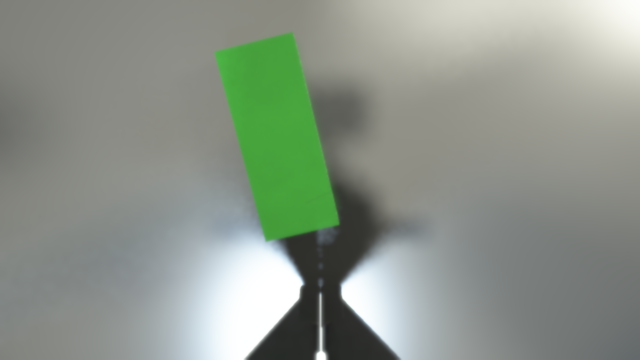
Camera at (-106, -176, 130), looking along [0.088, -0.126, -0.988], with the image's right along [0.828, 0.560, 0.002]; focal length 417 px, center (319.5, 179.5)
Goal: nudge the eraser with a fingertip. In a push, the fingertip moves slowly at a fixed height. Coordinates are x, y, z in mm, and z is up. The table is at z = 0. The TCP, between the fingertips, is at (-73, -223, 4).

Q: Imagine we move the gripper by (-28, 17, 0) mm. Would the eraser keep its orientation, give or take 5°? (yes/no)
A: no

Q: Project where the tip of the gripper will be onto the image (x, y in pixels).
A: (277, 206)

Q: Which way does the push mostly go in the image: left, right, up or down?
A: up

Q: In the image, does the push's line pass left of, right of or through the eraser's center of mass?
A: Left of it
